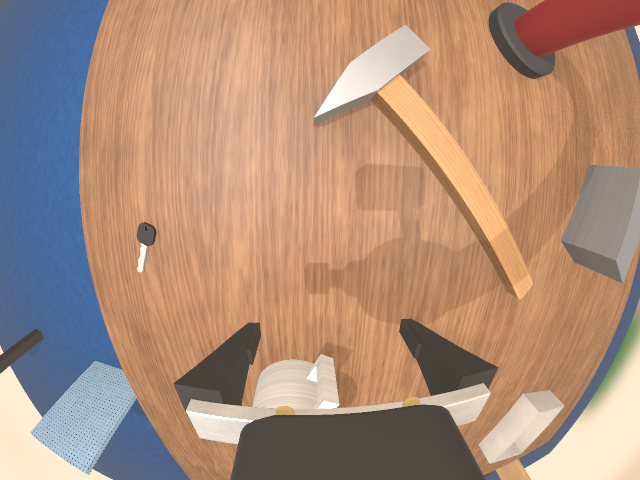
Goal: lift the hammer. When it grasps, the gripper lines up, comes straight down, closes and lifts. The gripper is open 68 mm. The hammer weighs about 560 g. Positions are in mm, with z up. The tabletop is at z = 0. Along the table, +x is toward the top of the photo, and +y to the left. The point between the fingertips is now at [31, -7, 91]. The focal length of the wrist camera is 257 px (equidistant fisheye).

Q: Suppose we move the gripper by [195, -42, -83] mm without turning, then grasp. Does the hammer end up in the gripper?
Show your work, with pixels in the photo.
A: Open fingertips: [332, 27] and [414, 37]
Their height above the table: 9 mm
Way in: clear.
The fingers overlap it by 19 mm from their tips.
They only catch its edge, so the first finger pushes it aside.
Answer: No

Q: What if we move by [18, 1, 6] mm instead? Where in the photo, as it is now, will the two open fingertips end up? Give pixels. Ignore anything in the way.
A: [253, 301] and [407, 298]

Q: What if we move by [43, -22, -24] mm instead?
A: [304, 229] and [429, 229]

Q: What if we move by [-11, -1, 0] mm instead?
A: [265, 346] and [399, 341]

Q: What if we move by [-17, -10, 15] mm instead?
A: [282, 376] and [423, 366]

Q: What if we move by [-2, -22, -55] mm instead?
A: [306, 287] and [403, 284]

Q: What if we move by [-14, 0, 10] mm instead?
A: [260, 364] and [401, 359]

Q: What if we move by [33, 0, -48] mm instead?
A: [270, 238] and [380, 238]

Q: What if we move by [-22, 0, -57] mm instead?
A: [276, 312] and [371, 310]
